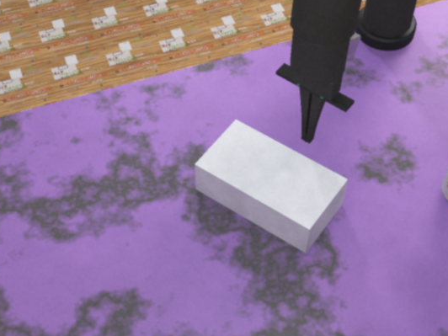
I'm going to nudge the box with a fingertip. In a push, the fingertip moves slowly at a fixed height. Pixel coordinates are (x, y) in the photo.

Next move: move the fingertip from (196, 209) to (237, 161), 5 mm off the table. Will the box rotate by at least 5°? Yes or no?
Yes
